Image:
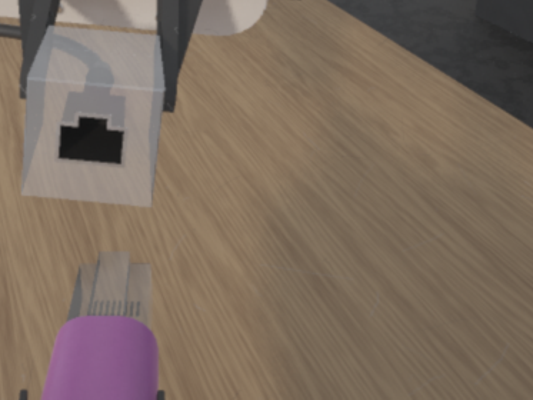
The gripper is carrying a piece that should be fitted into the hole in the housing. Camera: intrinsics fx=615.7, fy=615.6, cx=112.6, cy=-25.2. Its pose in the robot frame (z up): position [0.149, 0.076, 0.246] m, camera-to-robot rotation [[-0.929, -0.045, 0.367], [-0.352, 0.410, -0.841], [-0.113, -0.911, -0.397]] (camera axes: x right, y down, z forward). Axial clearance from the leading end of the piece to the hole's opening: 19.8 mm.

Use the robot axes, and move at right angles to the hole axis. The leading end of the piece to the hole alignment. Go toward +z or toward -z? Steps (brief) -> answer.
Move to the right ≈ -6.5 mm, along [-0.94, -0.30, -0.18]
Move further from the camera ≈ -13.0 mm, along [0.12, 0.22, -0.97]
z: -6.5 × -0.18 + -13.0 × -0.97 = 13.8 mm
Answer: +z

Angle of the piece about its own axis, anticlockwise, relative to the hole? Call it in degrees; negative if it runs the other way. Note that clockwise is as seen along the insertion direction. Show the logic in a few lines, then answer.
Across its leading end, its midline runs from (81, 280) to (151, 281)
Matched to the hole, that would run from (81, 276) to (151, 285)
So it's rolled about 8° anticlockwise
Answer: 8

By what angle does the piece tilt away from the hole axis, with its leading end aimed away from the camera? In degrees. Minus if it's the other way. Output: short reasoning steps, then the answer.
If it were straight, the piece would be seen about 41° from end-on
It's seen about 36° from end-on
Its tail end leans 41 - 36 = 5° nearer to the camera, so its leading end points further from the camera
Answer: 5

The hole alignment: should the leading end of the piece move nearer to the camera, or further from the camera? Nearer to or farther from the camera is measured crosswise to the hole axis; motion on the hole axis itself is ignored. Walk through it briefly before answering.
Leading end at (116, 280), hole at (90, 144)
Gap along the axis ≈ 19.8 mm
Pushed straight in, it lands at (119, 207)
Its miss has a component of 59.9 px further from the camera
Scale that way ≈ 4.61 px/mm
Offset = 59.9 / 4.61 = 13.0 mm
Answer: Nearer

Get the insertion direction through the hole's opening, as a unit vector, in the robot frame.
[0.33, -0.93, -0.17]

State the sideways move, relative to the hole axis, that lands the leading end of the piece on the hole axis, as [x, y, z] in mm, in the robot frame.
[4.5, -0.9, 13.8]

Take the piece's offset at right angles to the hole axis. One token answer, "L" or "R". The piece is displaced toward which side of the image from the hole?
R

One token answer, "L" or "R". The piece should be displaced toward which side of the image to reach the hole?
L

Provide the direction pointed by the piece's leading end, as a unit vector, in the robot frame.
[0.28, -0.92, -0.26]

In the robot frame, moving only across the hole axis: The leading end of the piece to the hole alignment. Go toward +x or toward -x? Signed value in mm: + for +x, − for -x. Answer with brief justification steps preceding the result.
Move to the right ≈ -6.5 mm, along [-0.94, -0.30, -0.18]
Move further from the camera ≈ -13.0 mm, along [0.12, 0.22, -0.97]
x: -6.5 × -0.94 + -13.0 × 0.12 = 4.5 mm
Answer: 4.5

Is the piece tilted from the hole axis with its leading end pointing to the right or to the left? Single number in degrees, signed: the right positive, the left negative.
4

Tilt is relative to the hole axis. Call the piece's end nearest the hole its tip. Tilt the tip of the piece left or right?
Left

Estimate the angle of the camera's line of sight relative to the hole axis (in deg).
30

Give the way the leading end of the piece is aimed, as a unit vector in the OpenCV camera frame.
[0.09, -0.16, 0.98]
